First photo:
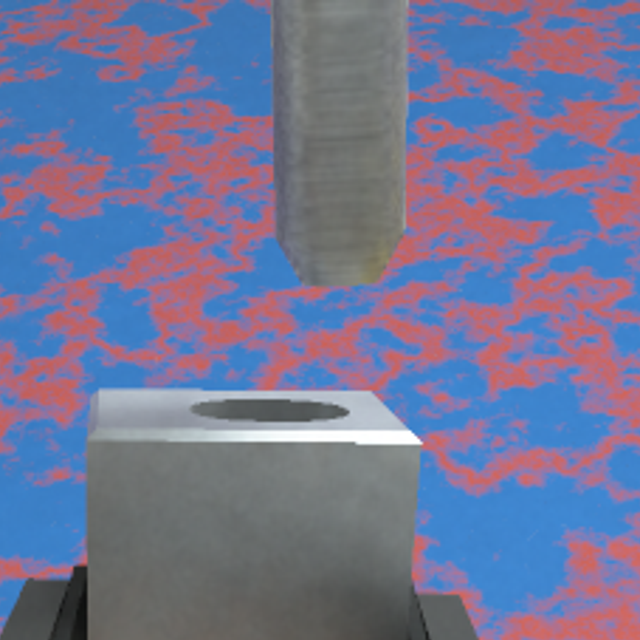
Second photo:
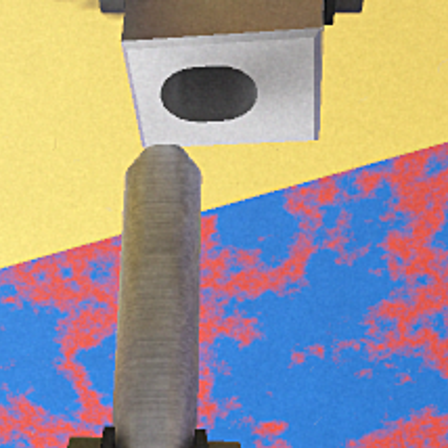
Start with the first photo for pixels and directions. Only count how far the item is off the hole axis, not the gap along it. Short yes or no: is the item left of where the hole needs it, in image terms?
No
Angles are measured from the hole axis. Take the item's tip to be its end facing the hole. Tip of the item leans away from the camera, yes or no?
Yes
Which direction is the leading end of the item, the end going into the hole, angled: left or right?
right
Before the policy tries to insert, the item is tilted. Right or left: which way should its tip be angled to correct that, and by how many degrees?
Left, 3 degrees
